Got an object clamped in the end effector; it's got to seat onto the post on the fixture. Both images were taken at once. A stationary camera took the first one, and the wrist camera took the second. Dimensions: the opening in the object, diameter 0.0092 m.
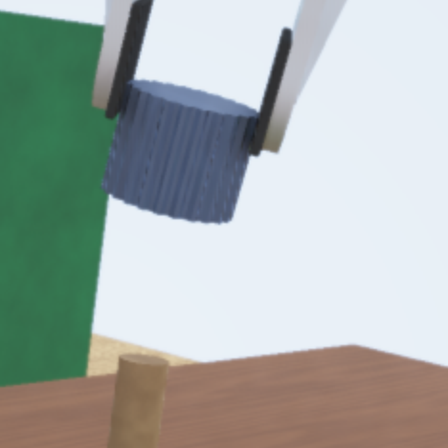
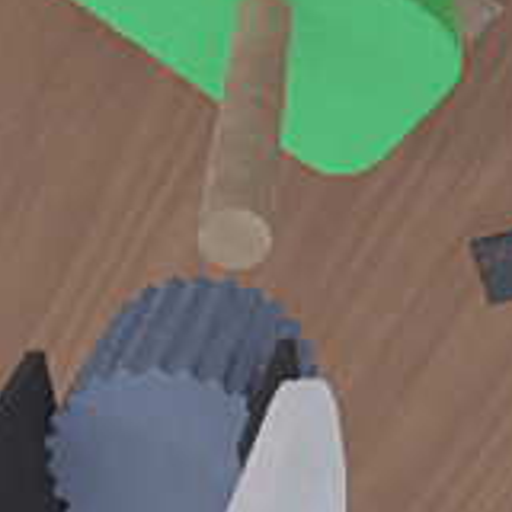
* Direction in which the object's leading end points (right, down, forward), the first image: [-0.23, 0.90, 0.36]
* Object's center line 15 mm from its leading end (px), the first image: [189, 116]
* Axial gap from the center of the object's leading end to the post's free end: 0.0277 m
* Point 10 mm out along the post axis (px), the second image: [228, 285]
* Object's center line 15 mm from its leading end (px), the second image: [174, 449]
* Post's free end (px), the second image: [234, 239]
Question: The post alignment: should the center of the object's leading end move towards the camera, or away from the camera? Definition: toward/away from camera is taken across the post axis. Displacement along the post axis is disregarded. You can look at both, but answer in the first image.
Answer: Away
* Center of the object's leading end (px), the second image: [210, 368]
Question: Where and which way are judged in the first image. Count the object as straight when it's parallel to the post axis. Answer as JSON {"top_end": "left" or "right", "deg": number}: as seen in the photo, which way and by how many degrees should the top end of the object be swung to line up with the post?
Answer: {"top_end": "left", "deg": 7}
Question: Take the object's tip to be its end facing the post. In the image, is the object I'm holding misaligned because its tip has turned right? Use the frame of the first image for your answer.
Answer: No
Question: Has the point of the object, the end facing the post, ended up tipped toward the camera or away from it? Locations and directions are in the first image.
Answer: Away from it
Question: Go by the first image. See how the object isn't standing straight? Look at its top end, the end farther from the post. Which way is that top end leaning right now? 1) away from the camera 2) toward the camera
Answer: 2
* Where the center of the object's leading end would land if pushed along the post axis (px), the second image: [229, 229]
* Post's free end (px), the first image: [144, 359]
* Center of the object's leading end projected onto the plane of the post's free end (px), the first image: [145, 360]
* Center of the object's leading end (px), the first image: [166, 202]
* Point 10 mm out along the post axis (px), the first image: [151, 303]
